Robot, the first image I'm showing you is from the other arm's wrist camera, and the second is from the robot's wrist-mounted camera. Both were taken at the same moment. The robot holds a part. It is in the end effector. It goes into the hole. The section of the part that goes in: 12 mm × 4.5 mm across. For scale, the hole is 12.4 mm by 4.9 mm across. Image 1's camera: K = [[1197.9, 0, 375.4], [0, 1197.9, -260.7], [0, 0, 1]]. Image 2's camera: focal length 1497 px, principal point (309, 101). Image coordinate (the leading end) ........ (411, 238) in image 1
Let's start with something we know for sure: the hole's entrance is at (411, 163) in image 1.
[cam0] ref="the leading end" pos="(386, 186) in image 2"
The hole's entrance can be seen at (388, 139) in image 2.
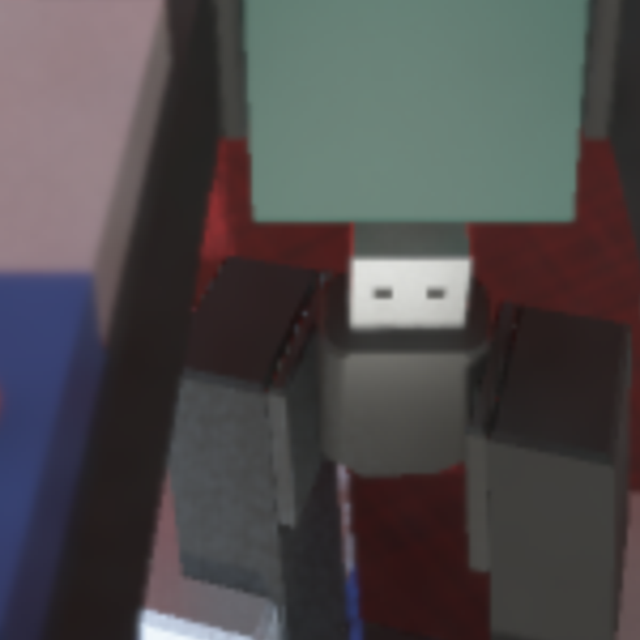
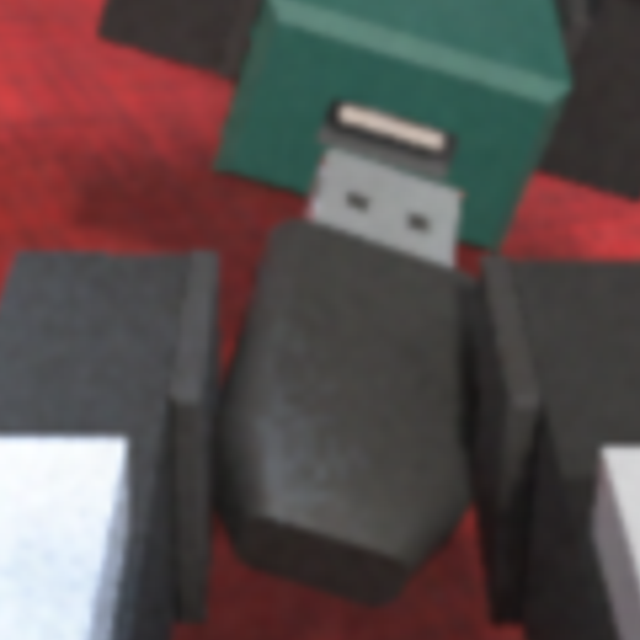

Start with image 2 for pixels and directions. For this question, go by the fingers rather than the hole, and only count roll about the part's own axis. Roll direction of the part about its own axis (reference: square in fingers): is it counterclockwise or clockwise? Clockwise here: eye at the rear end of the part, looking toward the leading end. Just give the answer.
clockwise
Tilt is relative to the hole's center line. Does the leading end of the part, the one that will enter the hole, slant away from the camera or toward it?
toward
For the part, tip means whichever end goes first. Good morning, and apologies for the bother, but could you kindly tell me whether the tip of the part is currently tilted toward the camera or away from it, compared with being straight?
Toward
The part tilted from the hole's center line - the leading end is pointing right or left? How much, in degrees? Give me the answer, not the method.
right, 5°
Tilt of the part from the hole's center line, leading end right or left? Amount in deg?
right, 5°
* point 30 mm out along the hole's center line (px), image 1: (409, 398)
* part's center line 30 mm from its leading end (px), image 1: (398, 406)
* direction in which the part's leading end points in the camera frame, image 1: [0.03, -0.85, -0.52]
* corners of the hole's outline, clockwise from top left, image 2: (331, 96), (461, 136), (443, 180), (315, 142)
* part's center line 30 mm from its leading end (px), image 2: (338, 461)
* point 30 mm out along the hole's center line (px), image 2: (381, 327)
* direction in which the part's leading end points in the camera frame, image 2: [0.15, -0.60, 0.79]
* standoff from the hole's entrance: 9 mm
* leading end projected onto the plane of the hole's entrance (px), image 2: (388, 138)
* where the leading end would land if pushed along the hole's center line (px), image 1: (411, 164)
